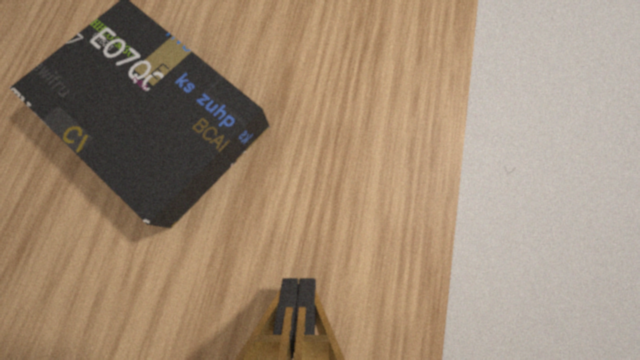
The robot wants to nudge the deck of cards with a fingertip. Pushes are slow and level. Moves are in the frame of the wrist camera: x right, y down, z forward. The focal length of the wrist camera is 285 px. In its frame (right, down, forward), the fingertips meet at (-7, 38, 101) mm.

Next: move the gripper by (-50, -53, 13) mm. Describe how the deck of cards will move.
It slides along with almost no turn.

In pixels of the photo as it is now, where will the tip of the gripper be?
(177, 142)

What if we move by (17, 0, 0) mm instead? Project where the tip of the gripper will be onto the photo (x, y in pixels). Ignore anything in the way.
(346, 287)
